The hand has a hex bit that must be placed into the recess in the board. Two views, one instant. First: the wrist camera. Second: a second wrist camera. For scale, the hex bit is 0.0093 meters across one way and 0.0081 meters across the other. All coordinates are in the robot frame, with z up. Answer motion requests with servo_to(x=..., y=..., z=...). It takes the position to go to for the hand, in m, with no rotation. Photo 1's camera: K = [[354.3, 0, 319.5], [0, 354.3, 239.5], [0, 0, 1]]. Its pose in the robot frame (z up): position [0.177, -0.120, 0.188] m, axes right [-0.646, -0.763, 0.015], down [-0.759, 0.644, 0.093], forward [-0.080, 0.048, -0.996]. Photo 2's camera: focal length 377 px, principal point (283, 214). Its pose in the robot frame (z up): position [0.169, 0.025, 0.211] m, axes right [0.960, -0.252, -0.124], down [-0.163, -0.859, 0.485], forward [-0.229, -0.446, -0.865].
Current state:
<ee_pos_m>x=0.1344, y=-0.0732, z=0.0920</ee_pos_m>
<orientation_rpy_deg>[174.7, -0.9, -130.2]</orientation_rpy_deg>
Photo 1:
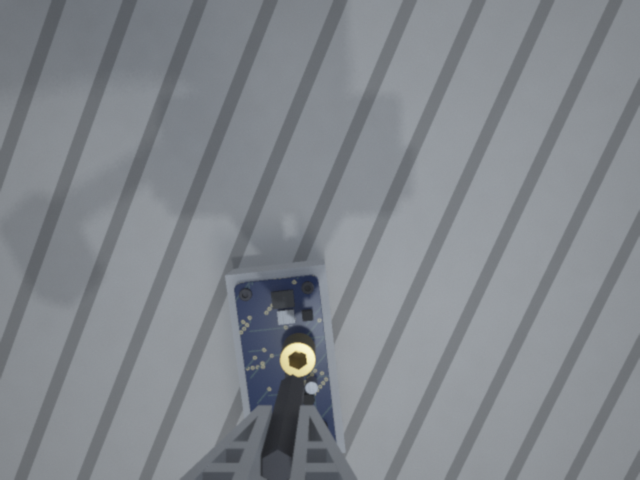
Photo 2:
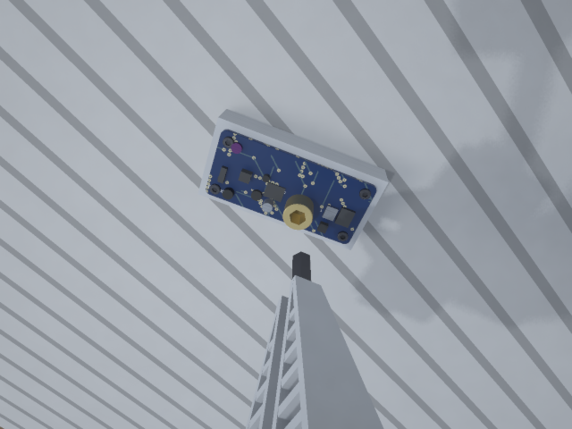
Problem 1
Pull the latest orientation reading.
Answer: [174.7, -0.9, -130.2]
